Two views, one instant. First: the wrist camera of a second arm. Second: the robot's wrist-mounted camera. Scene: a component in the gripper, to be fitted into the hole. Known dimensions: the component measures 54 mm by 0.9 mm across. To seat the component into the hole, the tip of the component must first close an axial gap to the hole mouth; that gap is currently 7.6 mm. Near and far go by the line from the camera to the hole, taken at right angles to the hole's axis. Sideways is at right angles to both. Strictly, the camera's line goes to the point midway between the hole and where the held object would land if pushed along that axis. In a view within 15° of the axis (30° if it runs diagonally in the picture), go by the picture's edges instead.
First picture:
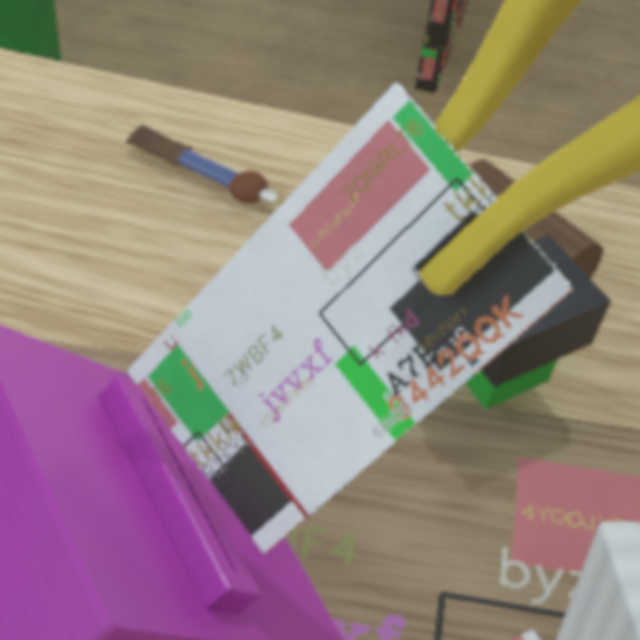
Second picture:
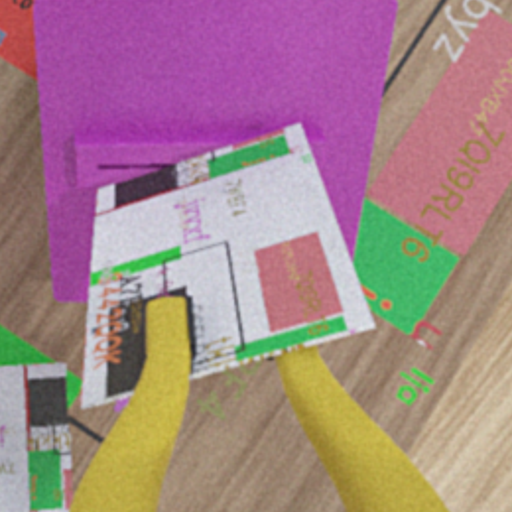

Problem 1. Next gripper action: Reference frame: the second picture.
Swing the component's tail end 4 degrees away from the camera, pivoting on its tip. Turn it 20 degrees clockwise, as seen from its tail end. Shift the component 6.5 mm away from the camera. Then push it straight in.

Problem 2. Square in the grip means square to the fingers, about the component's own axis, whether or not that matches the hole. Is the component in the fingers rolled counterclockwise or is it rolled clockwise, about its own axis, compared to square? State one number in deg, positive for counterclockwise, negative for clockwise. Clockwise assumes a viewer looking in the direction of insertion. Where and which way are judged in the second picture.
20
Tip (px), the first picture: (195, 460)
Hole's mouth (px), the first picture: (187, 480)
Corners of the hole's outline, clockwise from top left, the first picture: (143, 400), (146, 401), (235, 568), (231, 567)
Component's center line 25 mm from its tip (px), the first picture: (268, 389)
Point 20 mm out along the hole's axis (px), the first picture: (245, 426)
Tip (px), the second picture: (197, 158)
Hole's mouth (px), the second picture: (200, 165)
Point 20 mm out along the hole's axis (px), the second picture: (207, 205)
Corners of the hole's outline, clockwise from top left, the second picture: (100, 164), (298, 161), (298, 166), (100, 169)
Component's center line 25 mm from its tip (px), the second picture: (203, 204)
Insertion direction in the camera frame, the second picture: [-0.04, -0.61, 0.79]
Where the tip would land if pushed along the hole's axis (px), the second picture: (194, 144)
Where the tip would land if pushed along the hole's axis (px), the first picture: (173, 481)
